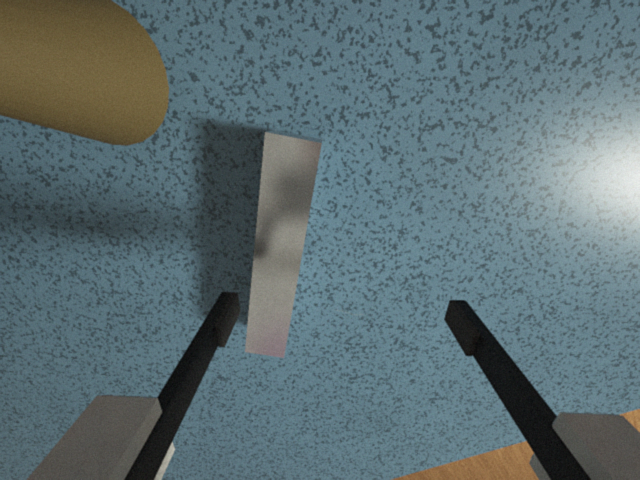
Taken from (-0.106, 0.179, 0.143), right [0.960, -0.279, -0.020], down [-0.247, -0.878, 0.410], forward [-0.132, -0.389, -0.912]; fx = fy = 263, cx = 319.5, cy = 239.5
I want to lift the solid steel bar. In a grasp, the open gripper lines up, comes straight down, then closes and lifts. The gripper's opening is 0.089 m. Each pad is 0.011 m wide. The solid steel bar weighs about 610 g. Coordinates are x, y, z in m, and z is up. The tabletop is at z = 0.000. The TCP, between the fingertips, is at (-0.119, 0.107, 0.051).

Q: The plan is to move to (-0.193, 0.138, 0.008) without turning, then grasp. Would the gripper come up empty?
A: Yes.

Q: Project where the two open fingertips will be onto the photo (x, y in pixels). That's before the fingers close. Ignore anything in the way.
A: (121, 239) and (276, 245)

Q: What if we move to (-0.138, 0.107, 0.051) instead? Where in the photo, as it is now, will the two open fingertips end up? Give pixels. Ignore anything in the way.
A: (199, 310) and (401, 318)

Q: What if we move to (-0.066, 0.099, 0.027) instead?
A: (356, 261) and (534, 267)
